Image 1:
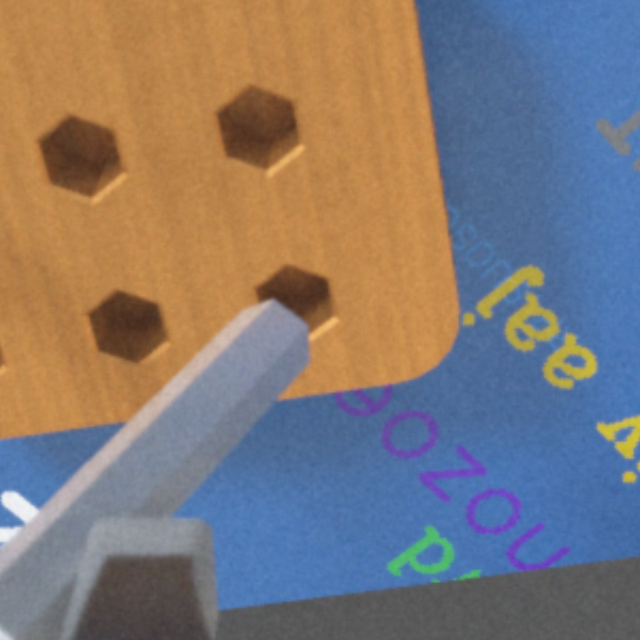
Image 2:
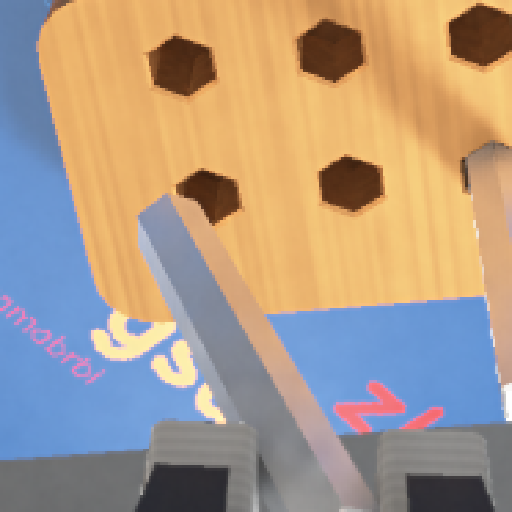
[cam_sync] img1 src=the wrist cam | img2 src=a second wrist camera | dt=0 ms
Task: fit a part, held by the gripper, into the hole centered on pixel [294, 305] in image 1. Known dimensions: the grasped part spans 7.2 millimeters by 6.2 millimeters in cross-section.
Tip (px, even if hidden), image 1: (278, 334)
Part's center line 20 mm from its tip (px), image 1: (153, 464)
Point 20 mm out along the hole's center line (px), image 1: (285, 412)
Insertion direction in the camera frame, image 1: [0.02, -0.51, 0.86]
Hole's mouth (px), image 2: (180, 68)
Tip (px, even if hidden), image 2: (166, 221)
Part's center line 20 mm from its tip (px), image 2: (237, 351)
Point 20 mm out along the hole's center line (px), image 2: (157, 182)
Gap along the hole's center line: 17.8 mm
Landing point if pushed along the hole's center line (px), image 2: (185, 117)
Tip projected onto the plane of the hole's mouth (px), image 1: (288, 245)

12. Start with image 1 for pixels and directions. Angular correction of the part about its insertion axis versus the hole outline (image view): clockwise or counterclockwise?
counterclockwise

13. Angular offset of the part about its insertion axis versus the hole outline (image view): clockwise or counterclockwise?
clockwise

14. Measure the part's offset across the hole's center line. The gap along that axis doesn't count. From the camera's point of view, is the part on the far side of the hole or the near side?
The near side

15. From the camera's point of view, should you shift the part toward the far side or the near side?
The far side

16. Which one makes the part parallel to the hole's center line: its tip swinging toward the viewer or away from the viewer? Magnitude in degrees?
7° away

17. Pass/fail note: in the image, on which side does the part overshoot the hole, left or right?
Left

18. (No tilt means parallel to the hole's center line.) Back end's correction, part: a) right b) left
a

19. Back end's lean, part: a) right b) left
b

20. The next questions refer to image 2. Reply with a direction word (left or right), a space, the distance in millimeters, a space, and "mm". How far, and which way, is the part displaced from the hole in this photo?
right 1.6 mm

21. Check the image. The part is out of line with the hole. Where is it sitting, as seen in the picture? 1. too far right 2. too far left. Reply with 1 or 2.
1

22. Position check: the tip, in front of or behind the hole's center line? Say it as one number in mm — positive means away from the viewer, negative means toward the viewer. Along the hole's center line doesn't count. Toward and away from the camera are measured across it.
6.1
